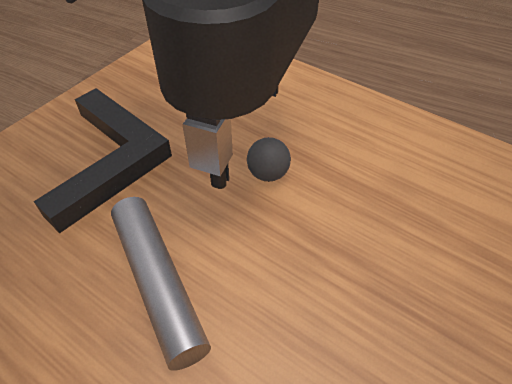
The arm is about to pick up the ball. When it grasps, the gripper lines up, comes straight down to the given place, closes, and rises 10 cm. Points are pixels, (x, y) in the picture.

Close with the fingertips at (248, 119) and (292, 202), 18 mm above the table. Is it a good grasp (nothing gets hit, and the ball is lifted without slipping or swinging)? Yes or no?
Yes
